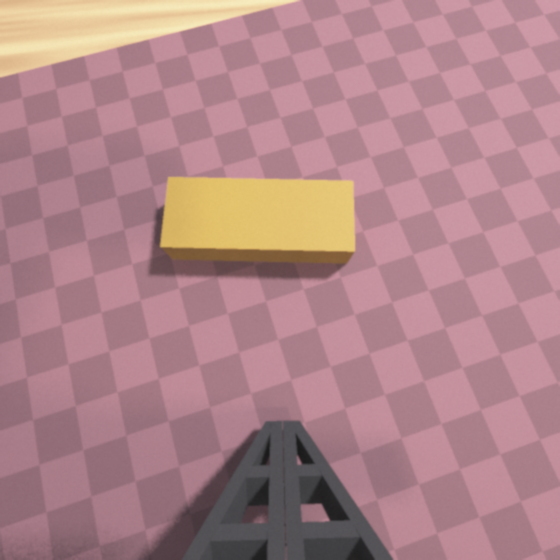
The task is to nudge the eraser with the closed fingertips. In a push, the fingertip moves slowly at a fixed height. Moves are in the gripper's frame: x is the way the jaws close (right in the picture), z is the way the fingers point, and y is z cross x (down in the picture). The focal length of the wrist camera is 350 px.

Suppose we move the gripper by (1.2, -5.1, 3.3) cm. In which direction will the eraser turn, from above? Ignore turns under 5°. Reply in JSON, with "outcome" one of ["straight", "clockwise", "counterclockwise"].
{"outcome": "counterclockwise"}

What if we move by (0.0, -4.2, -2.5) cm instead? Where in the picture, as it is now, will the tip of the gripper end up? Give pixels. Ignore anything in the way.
(280, 338)

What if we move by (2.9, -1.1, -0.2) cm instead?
(392, 399)
